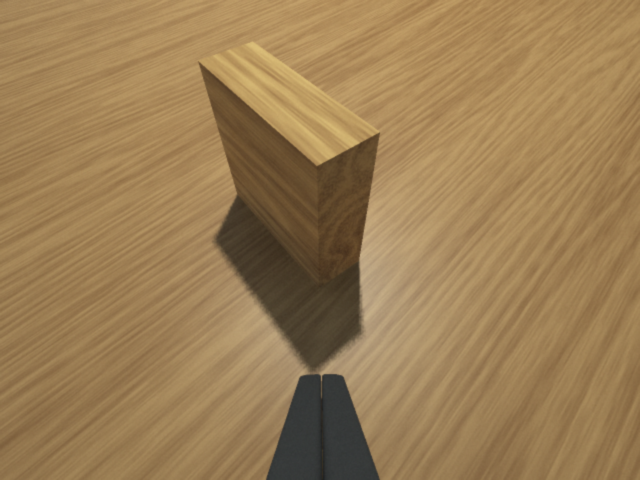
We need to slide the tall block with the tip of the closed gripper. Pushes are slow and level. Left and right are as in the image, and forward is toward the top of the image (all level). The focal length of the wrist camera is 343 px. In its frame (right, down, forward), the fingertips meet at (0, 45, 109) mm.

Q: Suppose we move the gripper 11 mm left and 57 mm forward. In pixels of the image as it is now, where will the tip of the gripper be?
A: (295, 235)

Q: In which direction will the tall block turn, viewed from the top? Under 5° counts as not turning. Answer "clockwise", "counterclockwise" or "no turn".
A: counterclockwise

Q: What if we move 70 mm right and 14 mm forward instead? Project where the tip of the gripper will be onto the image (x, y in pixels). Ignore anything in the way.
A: (528, 337)
